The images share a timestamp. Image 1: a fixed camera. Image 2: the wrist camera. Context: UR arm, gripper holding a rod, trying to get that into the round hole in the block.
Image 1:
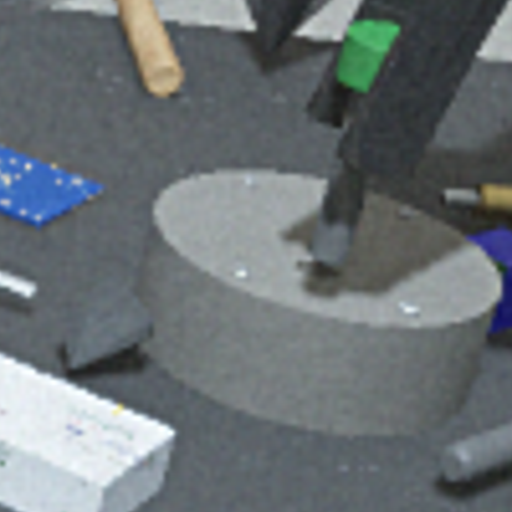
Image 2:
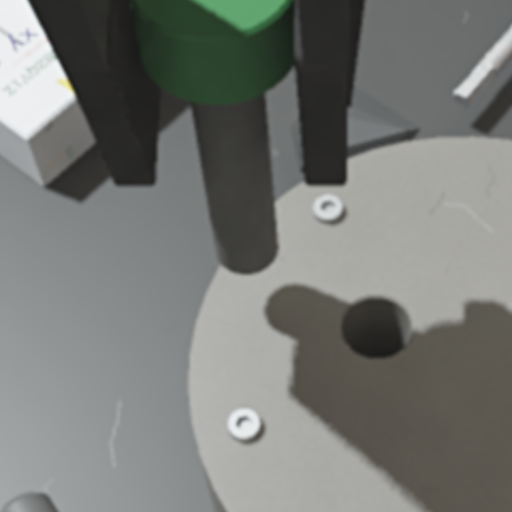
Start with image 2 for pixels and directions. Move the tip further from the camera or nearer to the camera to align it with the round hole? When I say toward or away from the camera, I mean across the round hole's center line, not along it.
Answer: Nearer
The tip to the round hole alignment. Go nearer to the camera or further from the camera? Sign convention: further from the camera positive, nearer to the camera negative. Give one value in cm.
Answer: -0.76
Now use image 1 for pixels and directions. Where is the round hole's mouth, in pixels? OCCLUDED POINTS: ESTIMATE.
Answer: (317, 268)
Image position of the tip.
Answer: (326, 260)
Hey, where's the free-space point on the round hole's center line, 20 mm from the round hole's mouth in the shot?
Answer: (337, 197)
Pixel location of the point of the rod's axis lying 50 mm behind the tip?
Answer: (379, 72)
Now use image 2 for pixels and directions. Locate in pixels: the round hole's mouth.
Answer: (376, 326)
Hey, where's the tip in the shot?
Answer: (247, 253)
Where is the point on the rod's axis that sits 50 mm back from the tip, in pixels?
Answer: (219, 30)
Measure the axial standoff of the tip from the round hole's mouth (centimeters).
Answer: 1.16 cm
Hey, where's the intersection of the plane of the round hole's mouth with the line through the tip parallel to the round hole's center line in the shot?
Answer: (252, 291)
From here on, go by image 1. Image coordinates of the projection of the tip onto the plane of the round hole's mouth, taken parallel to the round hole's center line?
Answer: (314, 302)
